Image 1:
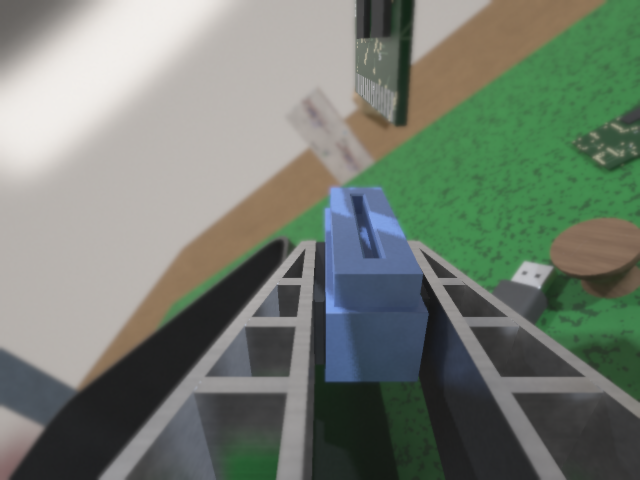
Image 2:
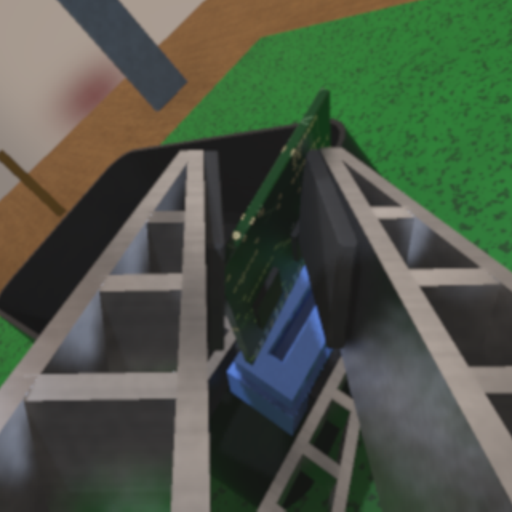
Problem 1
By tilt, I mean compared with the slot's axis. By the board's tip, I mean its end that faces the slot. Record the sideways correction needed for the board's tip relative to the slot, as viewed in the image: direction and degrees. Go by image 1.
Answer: Left, 2°
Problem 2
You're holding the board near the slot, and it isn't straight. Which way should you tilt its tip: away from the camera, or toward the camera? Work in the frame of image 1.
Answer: toward
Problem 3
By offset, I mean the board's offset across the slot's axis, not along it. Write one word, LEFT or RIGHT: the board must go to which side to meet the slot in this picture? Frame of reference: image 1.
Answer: LEFT
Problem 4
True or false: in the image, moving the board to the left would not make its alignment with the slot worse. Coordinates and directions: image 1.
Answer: True
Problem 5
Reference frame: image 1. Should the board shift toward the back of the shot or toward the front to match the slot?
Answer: Toward the back
